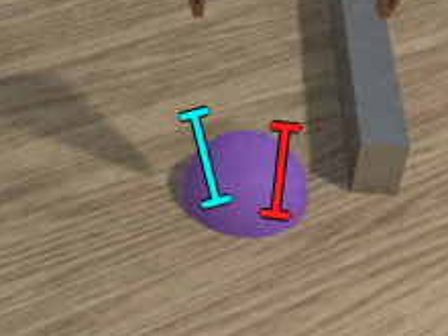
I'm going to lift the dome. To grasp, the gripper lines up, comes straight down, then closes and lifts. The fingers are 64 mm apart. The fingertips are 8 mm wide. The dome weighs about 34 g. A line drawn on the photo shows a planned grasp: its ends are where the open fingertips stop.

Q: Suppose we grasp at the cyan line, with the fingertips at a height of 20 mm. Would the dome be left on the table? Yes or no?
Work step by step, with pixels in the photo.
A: Open fingertips: [193, 114] and [216, 201]
Way in: clear.
The fingers overlap it by 6 mm from their tips.
They only catch its edge, so the first finger pushes it aside.
Answer: Yes
